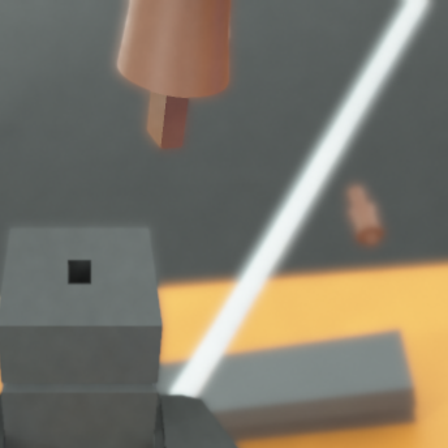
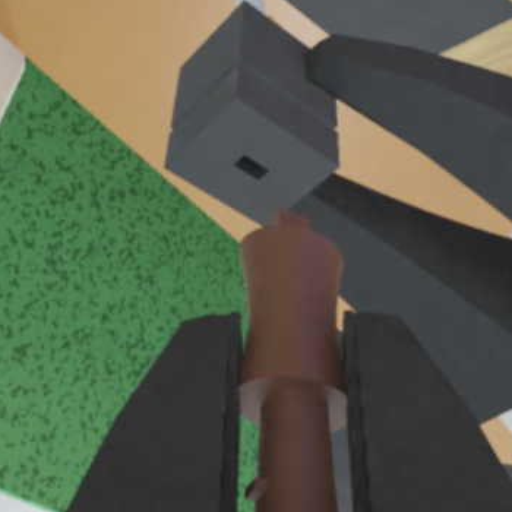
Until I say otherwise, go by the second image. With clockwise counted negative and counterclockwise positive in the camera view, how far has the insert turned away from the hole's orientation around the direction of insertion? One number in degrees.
+14°
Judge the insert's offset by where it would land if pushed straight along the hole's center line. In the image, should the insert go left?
Yes
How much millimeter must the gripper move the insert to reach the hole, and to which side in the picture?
5 mm to the left
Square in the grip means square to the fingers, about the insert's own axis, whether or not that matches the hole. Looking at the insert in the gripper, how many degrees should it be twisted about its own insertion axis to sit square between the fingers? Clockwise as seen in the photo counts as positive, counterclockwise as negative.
-27°
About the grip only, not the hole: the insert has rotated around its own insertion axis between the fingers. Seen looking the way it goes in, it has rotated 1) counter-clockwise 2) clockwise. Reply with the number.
2
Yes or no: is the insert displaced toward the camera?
Yes
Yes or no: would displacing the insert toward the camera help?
No
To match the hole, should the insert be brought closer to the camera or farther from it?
Farther
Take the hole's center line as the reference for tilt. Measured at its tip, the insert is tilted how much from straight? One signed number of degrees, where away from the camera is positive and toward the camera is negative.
+2°
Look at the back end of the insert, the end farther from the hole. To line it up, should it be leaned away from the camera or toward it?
Away
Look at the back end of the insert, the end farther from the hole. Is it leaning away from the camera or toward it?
Toward it
